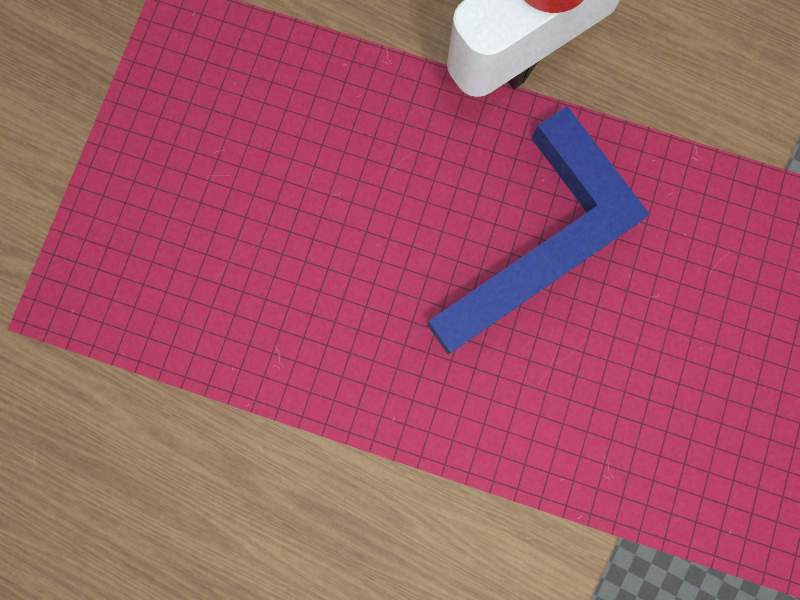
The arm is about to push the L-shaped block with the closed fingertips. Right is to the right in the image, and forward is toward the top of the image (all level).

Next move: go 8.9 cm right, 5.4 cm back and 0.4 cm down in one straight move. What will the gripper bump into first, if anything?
The L-shaped block
